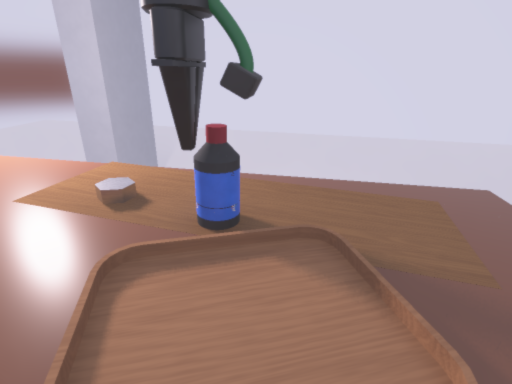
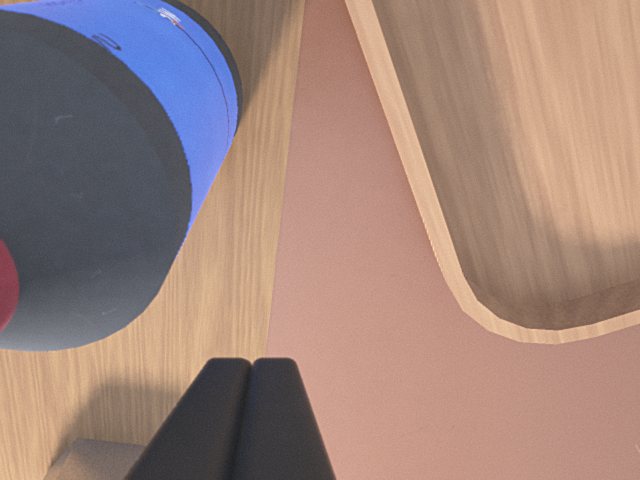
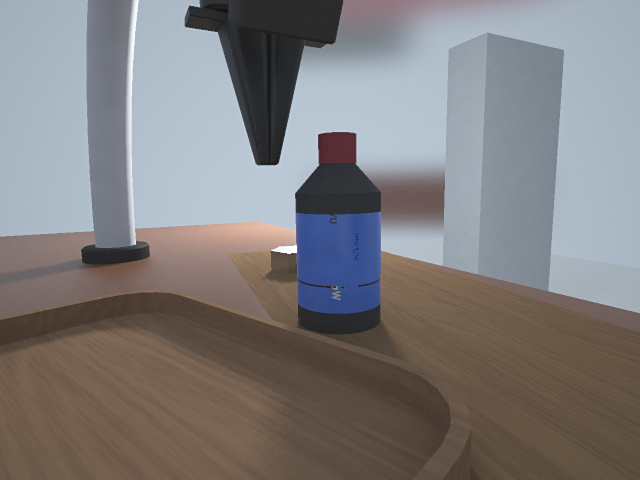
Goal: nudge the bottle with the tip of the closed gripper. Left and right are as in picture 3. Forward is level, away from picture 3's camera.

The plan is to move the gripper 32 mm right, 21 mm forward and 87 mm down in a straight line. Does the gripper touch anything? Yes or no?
Yes
